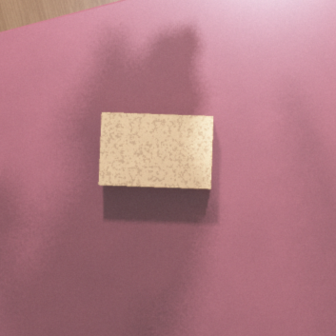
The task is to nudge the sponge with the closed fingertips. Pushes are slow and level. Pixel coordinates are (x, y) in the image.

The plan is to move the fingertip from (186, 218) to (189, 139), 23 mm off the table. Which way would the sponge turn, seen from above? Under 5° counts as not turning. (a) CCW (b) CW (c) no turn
a
